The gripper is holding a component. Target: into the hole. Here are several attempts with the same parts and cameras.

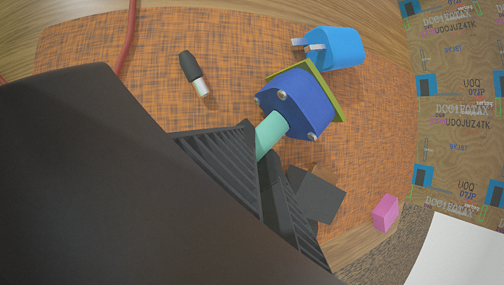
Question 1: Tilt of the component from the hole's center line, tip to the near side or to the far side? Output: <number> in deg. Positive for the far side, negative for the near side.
0.0

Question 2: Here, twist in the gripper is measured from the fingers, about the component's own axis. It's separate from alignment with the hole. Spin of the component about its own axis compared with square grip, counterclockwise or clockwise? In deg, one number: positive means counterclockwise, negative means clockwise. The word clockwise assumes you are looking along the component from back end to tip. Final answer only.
0.0

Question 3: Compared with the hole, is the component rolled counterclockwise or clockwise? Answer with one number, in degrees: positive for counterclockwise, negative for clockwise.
0.0

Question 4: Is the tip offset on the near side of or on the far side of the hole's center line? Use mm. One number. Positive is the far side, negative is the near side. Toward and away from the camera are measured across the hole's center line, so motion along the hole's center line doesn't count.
0.0
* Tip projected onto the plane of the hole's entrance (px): (282, 119)
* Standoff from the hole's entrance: 0.1 mm

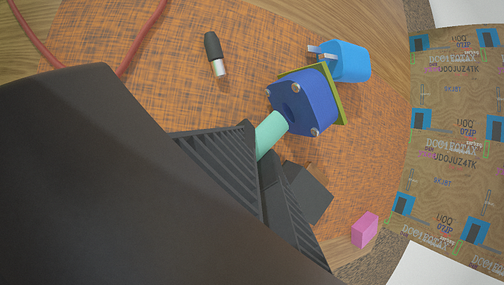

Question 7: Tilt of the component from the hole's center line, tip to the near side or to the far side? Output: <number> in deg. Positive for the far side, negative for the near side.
-4.0

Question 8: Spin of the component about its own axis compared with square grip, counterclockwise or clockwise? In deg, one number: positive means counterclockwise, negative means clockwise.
-6.0

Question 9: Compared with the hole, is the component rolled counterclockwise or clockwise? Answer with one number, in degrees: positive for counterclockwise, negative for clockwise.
-2.7

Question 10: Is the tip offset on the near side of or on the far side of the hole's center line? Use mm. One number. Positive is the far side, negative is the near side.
-4.8
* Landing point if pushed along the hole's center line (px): (292, 112)
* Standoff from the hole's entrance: 9.5 mm

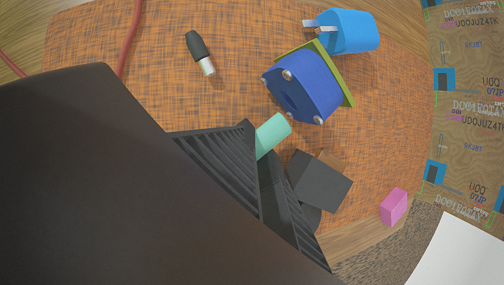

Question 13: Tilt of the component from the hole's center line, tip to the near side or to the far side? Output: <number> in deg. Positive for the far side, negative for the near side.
-1.9

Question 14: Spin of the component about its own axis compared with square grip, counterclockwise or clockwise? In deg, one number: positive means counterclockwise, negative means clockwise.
-7.5

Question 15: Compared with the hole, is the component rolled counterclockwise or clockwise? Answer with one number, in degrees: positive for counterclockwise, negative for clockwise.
-6.9

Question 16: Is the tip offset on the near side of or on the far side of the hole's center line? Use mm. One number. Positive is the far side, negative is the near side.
2.8
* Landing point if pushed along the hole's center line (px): (296, 111)
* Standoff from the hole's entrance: 10.4 mm

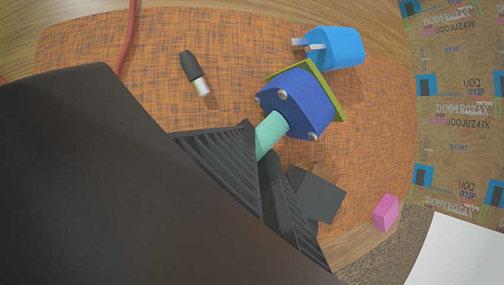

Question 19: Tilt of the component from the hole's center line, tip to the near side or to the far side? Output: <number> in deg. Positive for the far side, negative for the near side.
0.0

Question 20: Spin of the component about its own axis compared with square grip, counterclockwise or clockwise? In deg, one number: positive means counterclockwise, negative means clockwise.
0.0

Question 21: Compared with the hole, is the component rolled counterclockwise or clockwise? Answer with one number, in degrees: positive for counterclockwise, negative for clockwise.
0.0

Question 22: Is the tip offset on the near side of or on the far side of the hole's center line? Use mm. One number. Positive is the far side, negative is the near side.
0.0
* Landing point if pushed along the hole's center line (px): (282, 118)
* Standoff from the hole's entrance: 0.6 mm

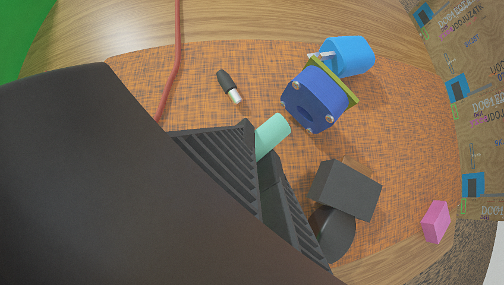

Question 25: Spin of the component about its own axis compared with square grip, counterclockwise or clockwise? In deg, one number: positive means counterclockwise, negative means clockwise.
0.1

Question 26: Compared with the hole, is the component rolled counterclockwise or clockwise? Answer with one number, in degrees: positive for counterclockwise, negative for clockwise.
-22.2

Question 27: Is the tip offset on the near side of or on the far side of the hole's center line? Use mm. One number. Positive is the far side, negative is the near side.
-10.4
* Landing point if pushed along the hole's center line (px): (303, 103)
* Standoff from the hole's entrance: 20.8 mm

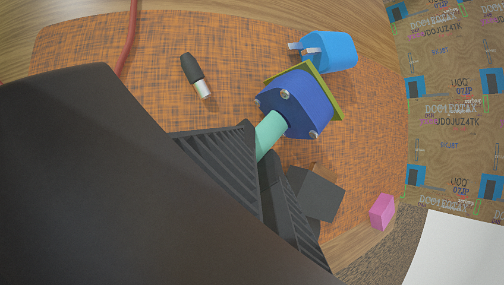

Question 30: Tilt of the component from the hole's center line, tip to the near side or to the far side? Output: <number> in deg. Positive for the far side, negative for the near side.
0.3

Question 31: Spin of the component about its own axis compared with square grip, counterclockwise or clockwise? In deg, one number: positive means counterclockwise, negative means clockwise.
0.0

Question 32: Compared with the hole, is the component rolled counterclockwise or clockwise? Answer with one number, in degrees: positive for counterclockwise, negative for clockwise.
0.0

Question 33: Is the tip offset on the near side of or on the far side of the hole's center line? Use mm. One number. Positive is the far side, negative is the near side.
-1.0
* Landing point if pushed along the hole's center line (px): (281, 117)
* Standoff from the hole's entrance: 1.5 mm

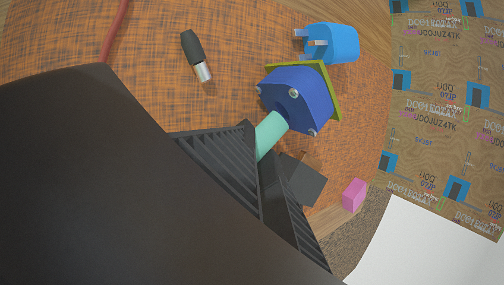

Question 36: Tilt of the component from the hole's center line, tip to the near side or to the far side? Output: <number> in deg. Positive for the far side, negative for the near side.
1.8

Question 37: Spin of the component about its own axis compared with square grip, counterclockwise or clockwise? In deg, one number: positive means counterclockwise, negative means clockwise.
3.7

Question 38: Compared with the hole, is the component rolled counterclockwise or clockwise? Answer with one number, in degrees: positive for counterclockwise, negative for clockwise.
18.7

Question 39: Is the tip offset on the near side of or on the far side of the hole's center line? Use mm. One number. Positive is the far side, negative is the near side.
0.2
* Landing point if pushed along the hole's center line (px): (285, 114)
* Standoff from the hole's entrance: 5.0 mm

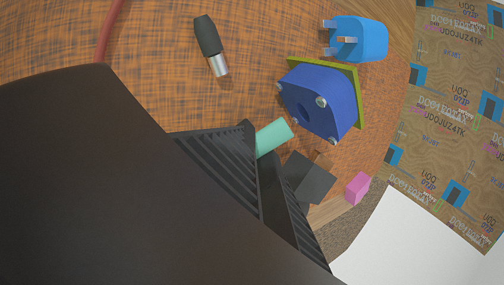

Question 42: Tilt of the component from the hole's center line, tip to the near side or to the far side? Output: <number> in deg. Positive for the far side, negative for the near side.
-17.9

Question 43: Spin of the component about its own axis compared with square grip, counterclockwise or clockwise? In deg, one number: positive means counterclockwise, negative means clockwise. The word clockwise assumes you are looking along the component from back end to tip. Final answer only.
-17.7

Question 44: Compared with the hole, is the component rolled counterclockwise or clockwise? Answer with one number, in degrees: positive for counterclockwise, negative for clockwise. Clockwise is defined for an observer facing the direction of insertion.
2.4

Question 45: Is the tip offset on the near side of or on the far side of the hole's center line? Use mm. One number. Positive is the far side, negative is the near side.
0.0
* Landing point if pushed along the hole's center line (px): (302, 112)
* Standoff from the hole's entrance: 13.1 mm
